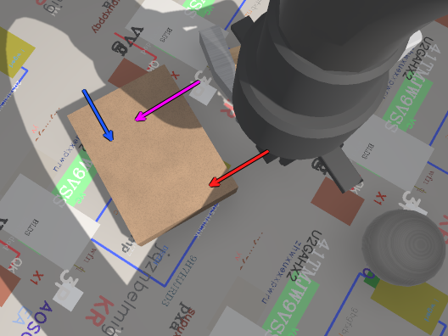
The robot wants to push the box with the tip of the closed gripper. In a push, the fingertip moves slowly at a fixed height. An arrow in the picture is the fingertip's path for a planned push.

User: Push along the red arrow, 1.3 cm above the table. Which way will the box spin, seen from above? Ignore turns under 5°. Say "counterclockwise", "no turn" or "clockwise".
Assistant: clockwise
